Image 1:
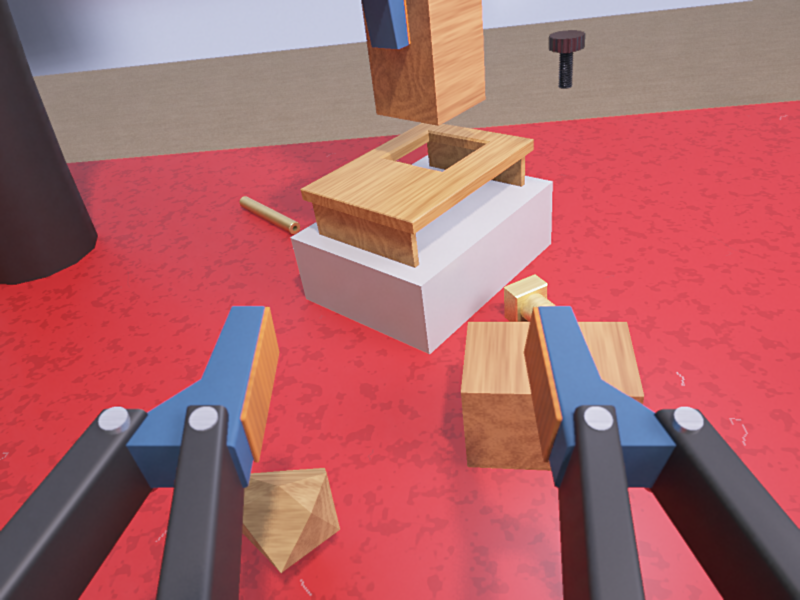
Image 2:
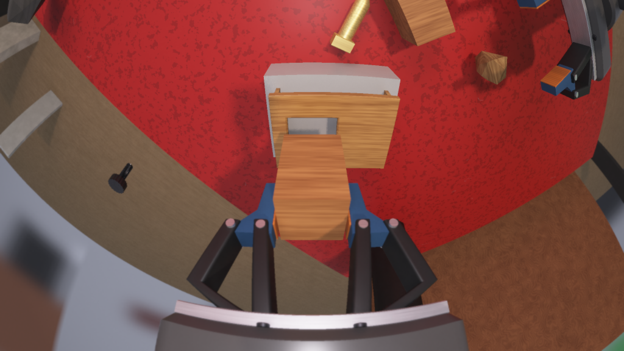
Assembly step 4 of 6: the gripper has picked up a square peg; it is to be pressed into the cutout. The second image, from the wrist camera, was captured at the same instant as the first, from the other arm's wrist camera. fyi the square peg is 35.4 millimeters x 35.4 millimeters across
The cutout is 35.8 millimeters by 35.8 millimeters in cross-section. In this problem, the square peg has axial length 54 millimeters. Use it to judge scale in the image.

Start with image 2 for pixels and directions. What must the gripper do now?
It's lined up and straight, so push it straight in.
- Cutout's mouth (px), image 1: [434, 149]
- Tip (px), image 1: [430, 107]
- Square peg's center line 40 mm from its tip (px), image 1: [422, 12]
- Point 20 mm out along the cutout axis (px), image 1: [430, 107]
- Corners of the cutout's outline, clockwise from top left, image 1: [381, 157], [428, 131], [487, 141], [442, 170]
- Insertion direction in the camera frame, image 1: [0.12, 0.81, 0.57]
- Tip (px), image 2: [312, 156]
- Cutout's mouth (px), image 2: [312, 139]
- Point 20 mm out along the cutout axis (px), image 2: [312, 156]
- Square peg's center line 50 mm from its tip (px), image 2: [311, 216]
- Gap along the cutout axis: 20.4 mm
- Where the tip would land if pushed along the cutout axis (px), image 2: [312, 139]
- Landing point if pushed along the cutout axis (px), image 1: [434, 149]
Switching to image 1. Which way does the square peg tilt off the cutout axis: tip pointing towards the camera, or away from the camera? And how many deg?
0 degrees
